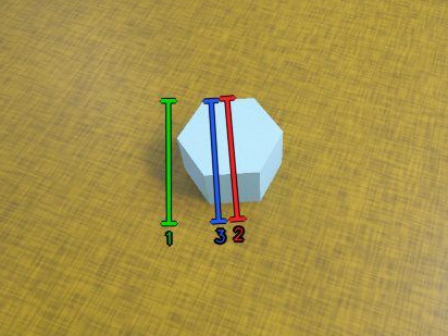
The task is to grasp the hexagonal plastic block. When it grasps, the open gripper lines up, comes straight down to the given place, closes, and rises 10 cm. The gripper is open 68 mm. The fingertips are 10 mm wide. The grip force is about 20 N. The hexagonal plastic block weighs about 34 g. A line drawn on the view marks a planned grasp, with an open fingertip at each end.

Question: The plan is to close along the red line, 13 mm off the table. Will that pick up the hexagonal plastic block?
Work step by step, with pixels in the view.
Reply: Open fingertips: (227, 98) and (237, 219)
Way in: clear.
The fingers overlap it by 12 mm from their tips.
Width at the pads: 41 mm
Once gripped, the pads press on it head-on.
Weight: about 34 g
Center of mass: (231, 151), 0 mm horizontally from the middle of where it's gripped
The pads can hold that.
Answer: Yes.
